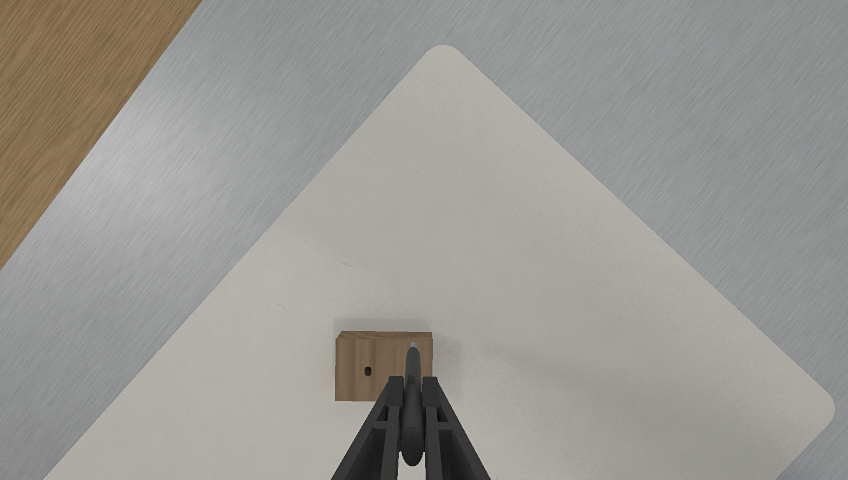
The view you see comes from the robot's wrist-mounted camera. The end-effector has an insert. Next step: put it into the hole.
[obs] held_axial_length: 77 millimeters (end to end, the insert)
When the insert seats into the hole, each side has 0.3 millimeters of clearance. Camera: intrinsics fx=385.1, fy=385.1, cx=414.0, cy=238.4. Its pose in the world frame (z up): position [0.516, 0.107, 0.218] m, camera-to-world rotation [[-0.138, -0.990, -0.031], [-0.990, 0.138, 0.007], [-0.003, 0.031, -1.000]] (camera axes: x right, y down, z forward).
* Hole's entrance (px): [367, 371]
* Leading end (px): [413, 346]
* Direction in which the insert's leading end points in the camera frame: [0.00, -0.07, 1.00]
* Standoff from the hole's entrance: 22.9 mm
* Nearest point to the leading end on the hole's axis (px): [361, 389]
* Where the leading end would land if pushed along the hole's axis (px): [413, 333]
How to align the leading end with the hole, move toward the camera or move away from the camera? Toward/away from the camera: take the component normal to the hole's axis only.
Away
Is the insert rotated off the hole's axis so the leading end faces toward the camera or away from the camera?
Toward
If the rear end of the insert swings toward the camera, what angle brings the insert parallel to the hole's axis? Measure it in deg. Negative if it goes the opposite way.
2
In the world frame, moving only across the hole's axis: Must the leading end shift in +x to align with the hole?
No
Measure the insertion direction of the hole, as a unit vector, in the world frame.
[0.00, 0.00, -1.00]
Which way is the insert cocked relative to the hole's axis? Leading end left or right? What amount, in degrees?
Left, 1°
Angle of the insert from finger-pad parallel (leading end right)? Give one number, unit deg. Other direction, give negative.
0
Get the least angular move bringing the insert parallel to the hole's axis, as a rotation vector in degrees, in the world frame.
[0, 2, 0]
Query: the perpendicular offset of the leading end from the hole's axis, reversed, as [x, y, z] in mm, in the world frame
[-16.9, 26.7, 0.0]
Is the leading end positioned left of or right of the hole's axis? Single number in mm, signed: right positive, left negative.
19.7
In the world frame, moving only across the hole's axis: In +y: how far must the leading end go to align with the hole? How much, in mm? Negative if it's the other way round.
26.7
